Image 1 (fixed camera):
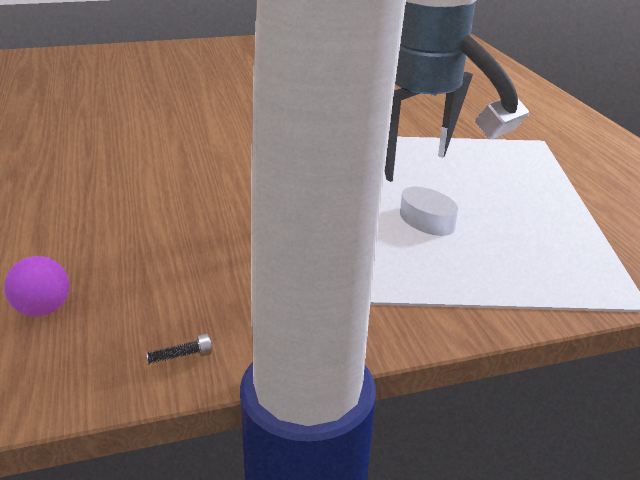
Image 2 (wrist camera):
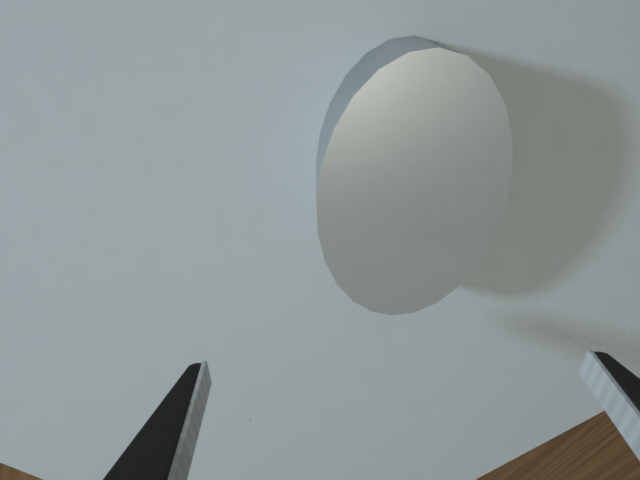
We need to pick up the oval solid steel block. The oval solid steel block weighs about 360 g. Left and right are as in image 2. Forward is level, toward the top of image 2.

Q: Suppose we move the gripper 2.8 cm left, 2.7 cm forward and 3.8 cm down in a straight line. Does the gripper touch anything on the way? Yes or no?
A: Yes
